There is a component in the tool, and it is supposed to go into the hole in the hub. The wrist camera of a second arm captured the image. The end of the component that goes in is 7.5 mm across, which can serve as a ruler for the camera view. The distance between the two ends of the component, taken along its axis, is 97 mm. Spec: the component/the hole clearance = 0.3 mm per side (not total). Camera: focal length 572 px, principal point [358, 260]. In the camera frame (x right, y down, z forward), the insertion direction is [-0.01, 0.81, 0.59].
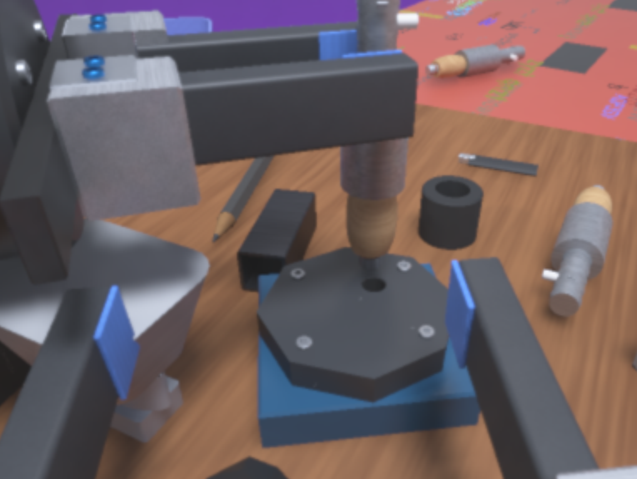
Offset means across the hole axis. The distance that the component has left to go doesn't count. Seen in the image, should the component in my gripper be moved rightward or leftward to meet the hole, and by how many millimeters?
Rightward, 1.6 mm
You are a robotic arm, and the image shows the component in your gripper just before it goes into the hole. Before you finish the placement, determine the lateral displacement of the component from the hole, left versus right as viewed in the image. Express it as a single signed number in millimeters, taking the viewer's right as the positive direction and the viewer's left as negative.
-1.6 mm
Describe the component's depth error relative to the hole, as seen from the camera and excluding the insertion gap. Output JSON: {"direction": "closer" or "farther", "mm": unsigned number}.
{"direction": "farther", "mm": 7.6}
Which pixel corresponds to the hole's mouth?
[373, 284]
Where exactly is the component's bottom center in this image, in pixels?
[370, 264]
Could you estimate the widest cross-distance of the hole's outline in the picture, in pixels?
23 px
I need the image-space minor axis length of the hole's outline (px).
14 px
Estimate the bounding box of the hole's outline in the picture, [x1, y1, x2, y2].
[362, 277, 385, 291]
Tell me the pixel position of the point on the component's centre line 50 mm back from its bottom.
[374, 131]
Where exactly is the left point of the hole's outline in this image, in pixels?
[362, 283]
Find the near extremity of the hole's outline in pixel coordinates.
[373, 291]
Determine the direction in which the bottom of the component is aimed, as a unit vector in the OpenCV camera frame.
[-0.01, 0.81, 0.59]
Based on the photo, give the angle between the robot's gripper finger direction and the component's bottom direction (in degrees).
90°
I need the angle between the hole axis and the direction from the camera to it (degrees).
52°
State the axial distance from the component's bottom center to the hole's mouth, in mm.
2.9 mm
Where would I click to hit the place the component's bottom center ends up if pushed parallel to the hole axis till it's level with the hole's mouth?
[369, 270]
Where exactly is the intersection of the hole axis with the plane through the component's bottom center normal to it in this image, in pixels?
[374, 277]
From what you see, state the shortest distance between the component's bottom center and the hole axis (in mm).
7.8 mm
